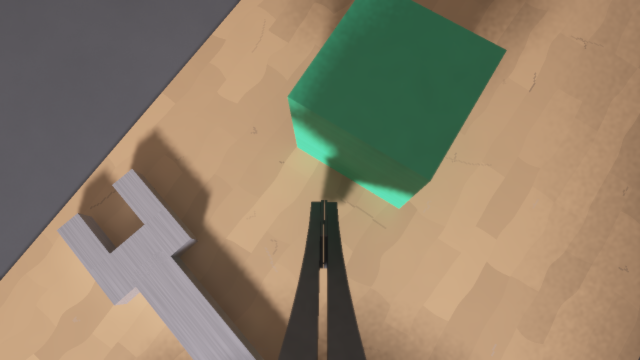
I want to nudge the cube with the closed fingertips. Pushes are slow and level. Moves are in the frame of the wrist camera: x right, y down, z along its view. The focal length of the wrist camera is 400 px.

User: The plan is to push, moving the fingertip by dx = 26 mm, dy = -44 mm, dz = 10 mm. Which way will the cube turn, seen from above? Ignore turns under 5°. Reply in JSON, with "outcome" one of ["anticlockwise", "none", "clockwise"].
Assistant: {"outcome": "none"}
